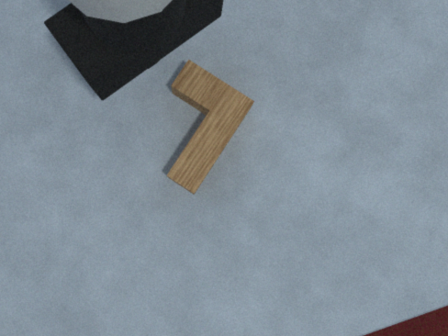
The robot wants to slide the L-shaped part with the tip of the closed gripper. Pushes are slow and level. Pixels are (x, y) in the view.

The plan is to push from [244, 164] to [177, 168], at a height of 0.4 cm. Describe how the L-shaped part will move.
It slides, and turns clockwise by about 30° (seen from above).
